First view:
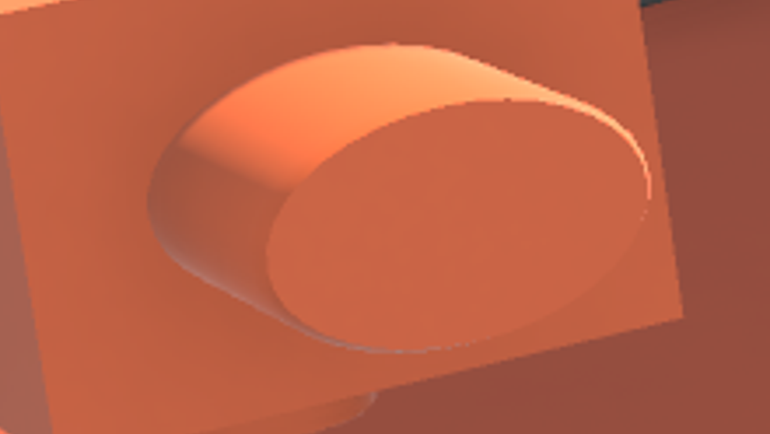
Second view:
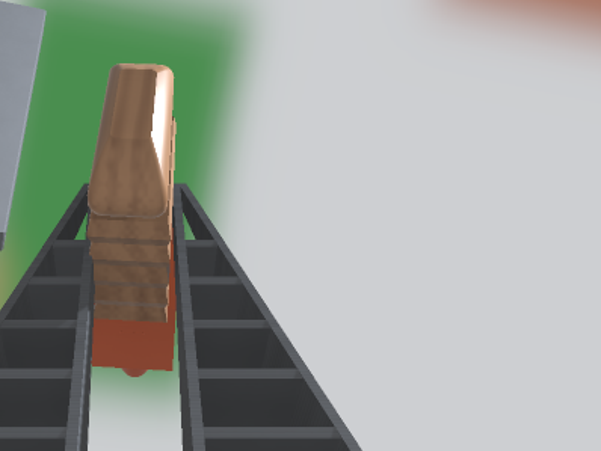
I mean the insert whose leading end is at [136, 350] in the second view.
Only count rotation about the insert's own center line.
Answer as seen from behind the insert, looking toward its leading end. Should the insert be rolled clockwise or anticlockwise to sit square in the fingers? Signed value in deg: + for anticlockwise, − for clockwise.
4
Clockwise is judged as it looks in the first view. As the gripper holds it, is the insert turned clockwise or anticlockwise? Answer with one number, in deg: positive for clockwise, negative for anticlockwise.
-4
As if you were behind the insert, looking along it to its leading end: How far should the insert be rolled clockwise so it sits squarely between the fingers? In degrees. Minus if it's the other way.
-4
